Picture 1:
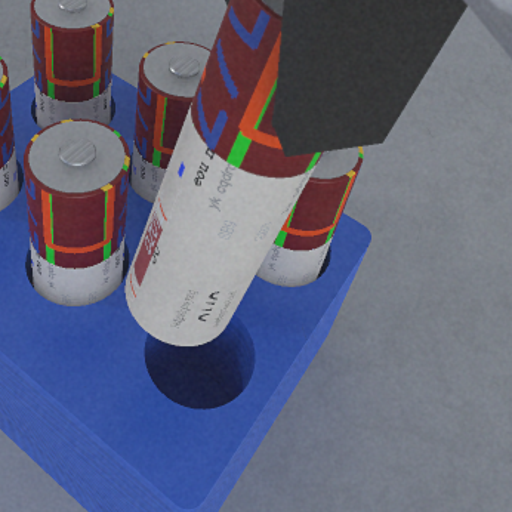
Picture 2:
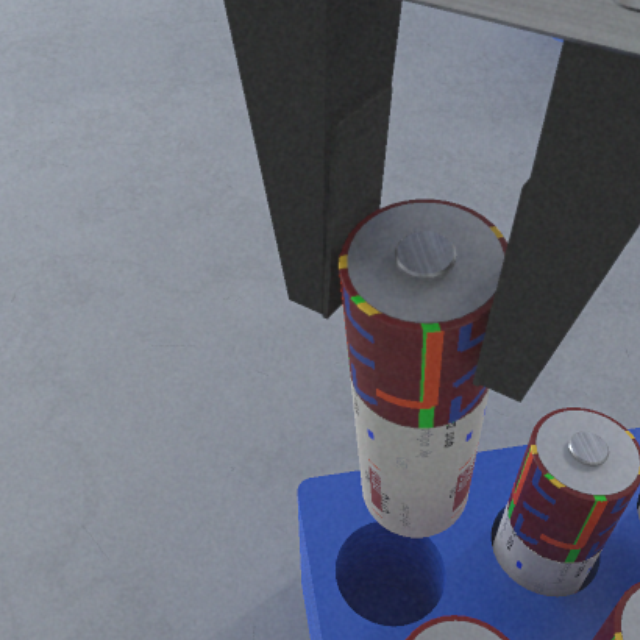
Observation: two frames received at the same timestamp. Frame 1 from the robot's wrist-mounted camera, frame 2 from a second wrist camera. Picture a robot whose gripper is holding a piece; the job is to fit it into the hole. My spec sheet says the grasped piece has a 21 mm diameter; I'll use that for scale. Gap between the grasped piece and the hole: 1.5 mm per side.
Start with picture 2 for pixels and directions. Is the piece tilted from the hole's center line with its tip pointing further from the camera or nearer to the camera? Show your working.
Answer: Tip at [414, 486]
50 mm back along its center line: [420, 349]
If it were straight, that would be at [444, 307]
The difference has a component of 40.9 px nearer to the camera
At about 4.87 px/mm, that's 40.9 / 4.87 = 8.4 mm
Its top leans asin(8.4 / 50) = 10° that way, so its tip points further from the camera
=> Further
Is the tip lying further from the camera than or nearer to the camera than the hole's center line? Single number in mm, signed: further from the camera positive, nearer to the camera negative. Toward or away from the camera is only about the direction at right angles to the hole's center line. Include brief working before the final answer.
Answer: Picture 2: tip at [414, 486], hole at [390, 570]
Picture 1: tip at [179, 294], hole at [200, 351]
Let g be the gap along the axis, d the offset away from picture 2's camera, and s the offset to the right in picture 2
s ≈ 2.3 mm
In picture 2 it looks 16.6 mm out along the axis: 0.44 g + 0.9 d - 0.01 s = 16.6
In picture 1 it looks 8.7 mm out along the axis: 0.46 g - 0.62 d + 0.64 s = 8.7
Solving: g = 24.5 mm, d = 6.5 mm
=> +6.5
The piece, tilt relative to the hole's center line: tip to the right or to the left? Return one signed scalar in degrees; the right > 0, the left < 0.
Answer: +3
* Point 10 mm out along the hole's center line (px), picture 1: [205, 328]
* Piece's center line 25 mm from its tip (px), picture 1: [217, 211]
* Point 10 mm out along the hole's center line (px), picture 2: [393, 548]
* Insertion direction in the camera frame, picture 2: [-0.01, 0.70, 0.71]
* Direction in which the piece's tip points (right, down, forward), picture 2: [0.08, 0.58, 0.81]
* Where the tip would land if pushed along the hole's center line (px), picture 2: [404, 545]
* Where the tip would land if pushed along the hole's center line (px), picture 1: [168, 357]
